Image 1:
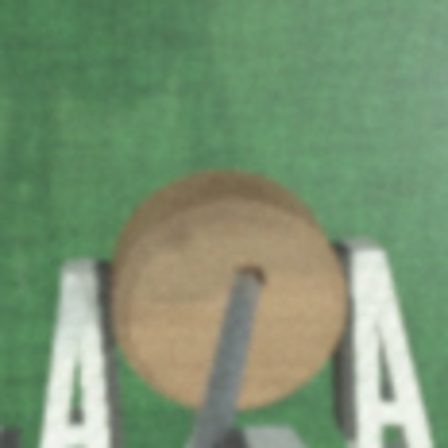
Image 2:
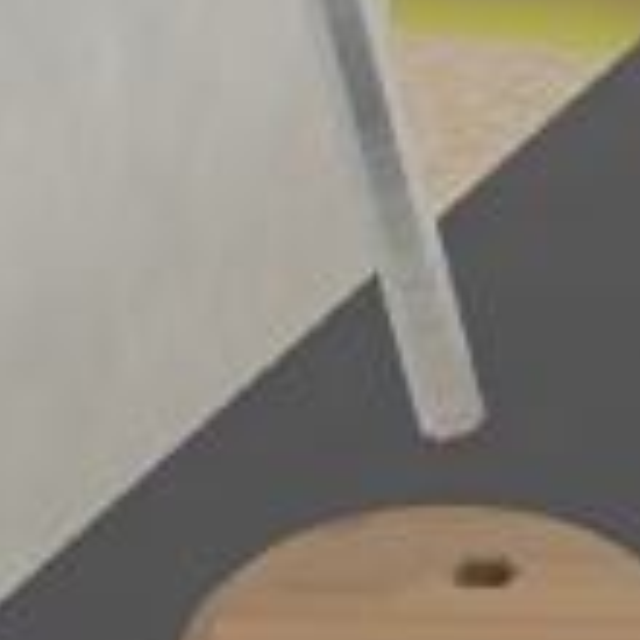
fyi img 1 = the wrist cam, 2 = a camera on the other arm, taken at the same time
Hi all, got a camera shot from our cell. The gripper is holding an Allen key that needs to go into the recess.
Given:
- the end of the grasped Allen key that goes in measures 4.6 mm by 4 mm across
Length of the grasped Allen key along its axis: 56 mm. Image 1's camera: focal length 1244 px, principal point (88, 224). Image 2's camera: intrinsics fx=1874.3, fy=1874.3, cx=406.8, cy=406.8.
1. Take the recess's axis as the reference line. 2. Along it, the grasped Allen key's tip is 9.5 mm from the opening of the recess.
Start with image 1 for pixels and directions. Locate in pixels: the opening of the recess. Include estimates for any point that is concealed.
(249, 280)

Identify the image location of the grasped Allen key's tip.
(244, 286)

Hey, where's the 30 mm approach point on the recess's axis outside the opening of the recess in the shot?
(280, 378)

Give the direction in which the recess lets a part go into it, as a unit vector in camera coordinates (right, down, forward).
[-0.01, -0.37, 0.93]

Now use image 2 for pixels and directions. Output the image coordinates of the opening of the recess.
(482, 570)

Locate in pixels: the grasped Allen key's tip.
(454, 426)

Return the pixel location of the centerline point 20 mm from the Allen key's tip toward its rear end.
(382, 160)

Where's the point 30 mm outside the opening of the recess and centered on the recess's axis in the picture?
(477, 161)

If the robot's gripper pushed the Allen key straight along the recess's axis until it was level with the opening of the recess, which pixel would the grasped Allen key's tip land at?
(456, 545)

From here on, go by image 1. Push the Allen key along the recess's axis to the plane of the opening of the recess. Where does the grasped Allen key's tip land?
(236, 259)

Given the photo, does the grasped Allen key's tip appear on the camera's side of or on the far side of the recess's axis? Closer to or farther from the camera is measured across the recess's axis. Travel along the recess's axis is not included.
Camera's side

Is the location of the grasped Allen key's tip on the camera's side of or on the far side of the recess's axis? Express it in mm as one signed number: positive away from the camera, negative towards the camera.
-4.0

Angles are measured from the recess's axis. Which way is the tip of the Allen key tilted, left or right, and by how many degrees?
Right, 12.3 degrees

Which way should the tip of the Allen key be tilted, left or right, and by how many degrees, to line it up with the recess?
Left, 12.3 degrees

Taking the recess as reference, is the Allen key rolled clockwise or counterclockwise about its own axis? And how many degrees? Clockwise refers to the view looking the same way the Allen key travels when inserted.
Can't tell exactly from this view: somewhere between 16.0 degrees clockwise and 17.0 degrees counterclockwise. A closer look or another angle would help.

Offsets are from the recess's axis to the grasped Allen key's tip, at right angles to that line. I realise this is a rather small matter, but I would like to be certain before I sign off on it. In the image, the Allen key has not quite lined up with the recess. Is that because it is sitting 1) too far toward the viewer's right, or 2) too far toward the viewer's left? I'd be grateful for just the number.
2

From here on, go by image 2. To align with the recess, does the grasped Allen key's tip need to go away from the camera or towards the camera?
Towards

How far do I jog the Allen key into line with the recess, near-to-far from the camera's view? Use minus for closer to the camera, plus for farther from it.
-3.7 mm

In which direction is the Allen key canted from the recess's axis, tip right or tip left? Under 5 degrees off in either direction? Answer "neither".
Right
